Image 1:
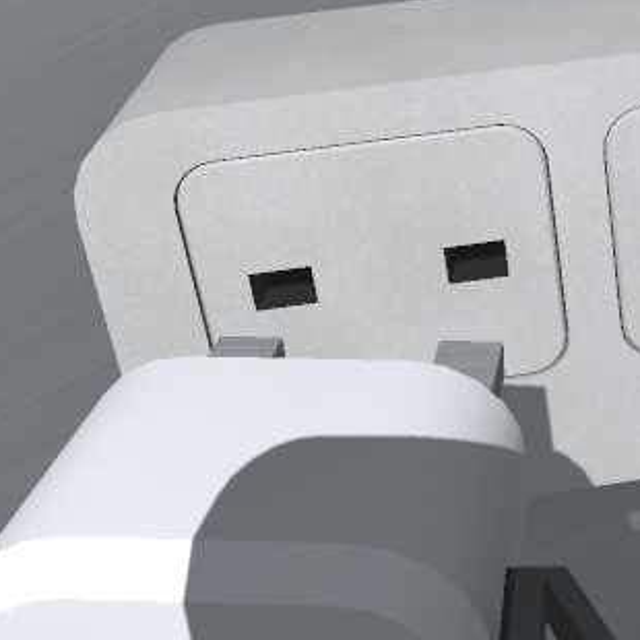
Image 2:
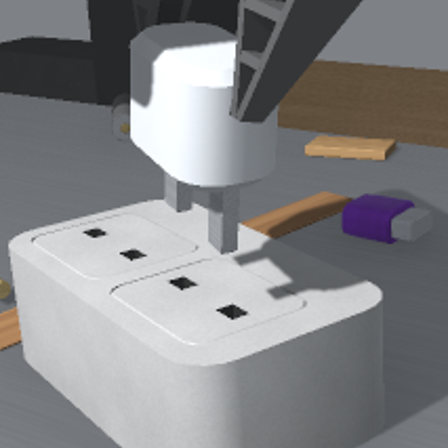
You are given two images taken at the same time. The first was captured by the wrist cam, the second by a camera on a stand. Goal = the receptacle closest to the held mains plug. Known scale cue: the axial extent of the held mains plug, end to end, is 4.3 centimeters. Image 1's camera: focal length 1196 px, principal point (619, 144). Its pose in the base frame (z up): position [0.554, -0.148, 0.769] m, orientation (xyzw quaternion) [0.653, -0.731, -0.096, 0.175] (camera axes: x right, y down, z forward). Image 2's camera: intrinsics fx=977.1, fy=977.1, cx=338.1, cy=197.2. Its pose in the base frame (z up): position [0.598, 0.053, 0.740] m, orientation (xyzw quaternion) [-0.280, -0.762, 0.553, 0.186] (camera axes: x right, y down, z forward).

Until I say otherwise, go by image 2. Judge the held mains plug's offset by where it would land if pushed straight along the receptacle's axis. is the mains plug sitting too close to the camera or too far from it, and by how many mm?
too close to the camera, 0.9 mm
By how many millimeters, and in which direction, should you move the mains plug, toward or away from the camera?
0.9 mm away from the camera
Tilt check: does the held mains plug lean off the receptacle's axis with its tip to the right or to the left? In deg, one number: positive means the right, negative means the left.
-5
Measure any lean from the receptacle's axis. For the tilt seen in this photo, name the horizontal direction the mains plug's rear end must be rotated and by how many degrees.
Left, 5°
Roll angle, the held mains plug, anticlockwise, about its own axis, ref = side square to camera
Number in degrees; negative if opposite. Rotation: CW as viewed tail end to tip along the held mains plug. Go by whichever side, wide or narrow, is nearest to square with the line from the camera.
27
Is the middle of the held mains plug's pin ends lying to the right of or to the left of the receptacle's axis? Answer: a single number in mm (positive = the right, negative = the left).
-0.4
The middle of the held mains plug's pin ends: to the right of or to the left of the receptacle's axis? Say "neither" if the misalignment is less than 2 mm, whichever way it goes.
neither
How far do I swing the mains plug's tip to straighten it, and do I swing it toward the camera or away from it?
8°, toward the camera
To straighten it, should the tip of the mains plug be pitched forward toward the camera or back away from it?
The tip should be pitched forward toward the camera.
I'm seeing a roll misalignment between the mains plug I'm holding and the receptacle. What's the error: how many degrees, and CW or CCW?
5° CW
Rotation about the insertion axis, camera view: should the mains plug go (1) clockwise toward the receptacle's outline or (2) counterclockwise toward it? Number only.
2
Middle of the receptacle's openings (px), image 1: (380, 275)
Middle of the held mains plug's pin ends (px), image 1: (363, 353)
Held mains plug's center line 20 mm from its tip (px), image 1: (309, 483)
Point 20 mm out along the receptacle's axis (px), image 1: (369, 370)
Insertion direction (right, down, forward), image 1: [-0.13, -0.37, 0.92]
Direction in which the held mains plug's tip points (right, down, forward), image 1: [0.04, -0.39, 0.92]
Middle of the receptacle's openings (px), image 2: (206, 296)
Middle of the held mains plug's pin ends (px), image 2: (199, 226)
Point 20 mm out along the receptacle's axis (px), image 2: (200, 216)
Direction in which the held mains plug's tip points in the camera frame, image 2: [-0.08, 0.90, 0.43]
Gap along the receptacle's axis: 18.0 mm
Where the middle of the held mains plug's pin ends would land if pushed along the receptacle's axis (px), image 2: (205, 298)
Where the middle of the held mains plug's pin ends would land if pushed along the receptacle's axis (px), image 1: (374, 269)
